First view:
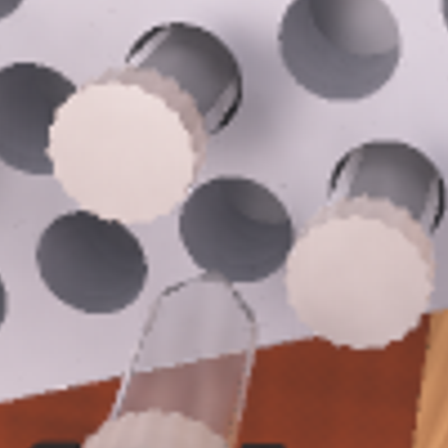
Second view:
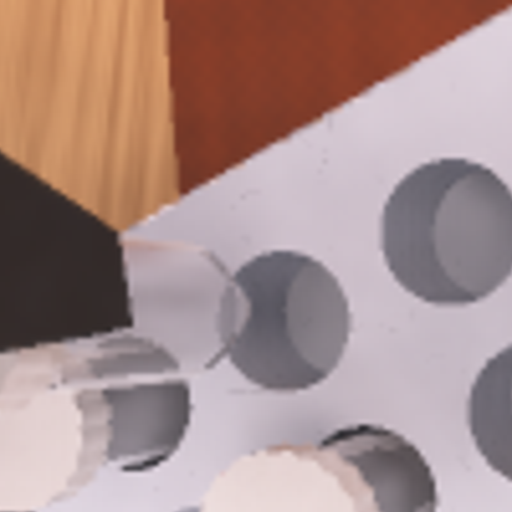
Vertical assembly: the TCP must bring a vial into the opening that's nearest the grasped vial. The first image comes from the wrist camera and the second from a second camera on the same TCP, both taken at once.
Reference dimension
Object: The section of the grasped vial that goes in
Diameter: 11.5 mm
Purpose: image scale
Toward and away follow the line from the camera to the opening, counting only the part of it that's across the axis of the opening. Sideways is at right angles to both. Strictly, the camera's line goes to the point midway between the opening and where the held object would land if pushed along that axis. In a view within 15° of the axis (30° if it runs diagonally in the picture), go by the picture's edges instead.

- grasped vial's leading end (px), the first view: (214, 282)
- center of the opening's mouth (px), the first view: (236, 230)
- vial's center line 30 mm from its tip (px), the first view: (171, 440)
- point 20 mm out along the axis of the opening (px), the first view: (192, 307)
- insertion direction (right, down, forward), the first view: [0.10, -0.42, 0.90]
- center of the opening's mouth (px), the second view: (283, 321)
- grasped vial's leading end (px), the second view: (237, 309)
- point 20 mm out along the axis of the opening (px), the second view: (197, 333)
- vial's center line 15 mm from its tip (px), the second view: (146, 311)
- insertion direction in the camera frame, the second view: [0.36, -0.04, 0.93]
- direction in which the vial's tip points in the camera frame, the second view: [0.46, -0.01, 0.89]
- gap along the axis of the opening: 10.8 mm
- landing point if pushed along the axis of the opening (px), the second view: (280, 304)
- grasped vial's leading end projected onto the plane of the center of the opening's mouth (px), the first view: (236, 243)
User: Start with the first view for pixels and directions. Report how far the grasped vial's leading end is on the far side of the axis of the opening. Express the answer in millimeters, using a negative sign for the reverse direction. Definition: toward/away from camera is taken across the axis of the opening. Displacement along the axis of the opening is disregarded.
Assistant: 1.4
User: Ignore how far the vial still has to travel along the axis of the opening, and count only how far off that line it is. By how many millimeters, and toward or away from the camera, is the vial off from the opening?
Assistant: 1.4 mm away from the camera.
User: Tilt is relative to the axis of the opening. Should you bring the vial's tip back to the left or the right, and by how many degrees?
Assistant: The right, 7°
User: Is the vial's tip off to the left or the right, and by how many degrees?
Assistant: The left, 7°
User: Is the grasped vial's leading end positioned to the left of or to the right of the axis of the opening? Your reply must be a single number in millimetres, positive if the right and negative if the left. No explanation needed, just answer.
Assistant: 0.7
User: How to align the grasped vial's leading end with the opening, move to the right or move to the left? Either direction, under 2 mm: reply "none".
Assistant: none
